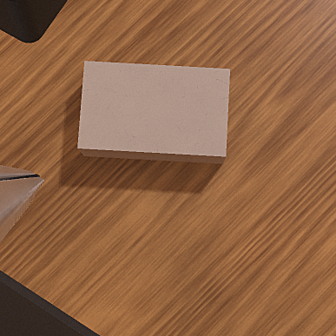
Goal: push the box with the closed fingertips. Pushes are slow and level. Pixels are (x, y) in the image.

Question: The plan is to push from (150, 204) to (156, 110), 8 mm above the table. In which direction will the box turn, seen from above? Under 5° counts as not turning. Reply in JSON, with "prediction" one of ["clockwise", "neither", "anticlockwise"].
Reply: {"prediction": "neither"}
